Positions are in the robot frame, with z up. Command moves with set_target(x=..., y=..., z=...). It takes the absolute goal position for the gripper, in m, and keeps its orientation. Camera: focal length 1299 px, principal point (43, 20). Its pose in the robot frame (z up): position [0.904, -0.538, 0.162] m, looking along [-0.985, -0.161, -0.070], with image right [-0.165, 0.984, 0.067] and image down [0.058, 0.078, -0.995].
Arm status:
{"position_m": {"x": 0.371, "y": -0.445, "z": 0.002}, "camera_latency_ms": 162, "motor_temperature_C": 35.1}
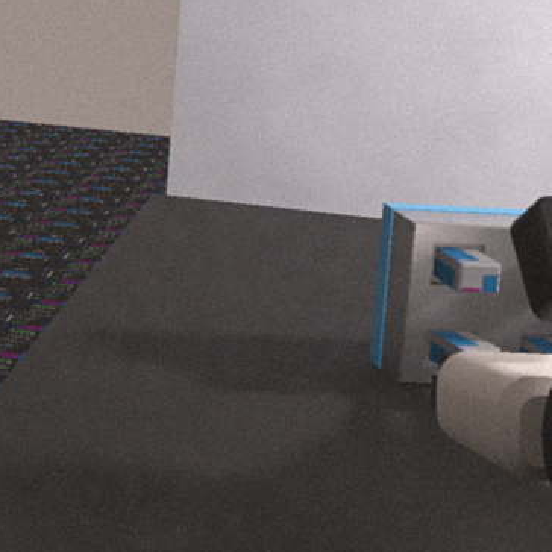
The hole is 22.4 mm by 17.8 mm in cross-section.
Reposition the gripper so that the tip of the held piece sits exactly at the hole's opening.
set_target(x=0.368, y=-0.444, z=-0.002)

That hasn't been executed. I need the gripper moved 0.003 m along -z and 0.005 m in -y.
set_target(x=0.371, y=-0.450, z=-0.001)

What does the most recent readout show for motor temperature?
35.1 C
